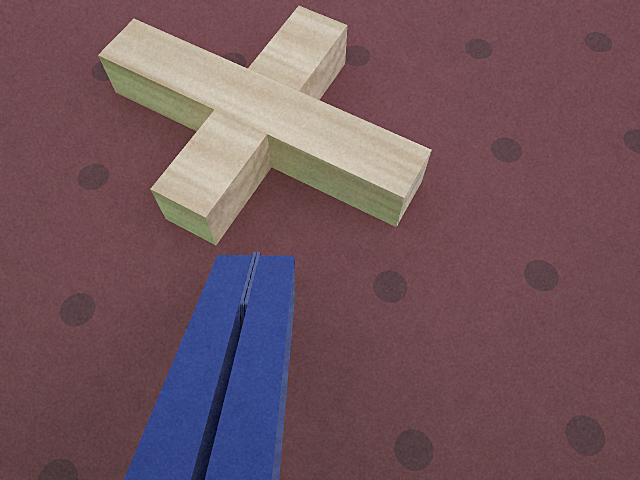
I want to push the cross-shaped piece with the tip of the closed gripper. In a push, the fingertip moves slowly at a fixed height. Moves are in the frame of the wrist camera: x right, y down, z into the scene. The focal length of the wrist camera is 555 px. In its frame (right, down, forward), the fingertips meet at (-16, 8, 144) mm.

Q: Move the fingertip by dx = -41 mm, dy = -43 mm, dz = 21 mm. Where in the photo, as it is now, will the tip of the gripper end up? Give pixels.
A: (127, 124)

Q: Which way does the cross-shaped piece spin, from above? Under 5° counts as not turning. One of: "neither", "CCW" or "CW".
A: CW

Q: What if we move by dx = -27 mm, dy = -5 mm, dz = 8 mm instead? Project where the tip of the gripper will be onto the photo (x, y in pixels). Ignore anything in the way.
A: (162, 253)
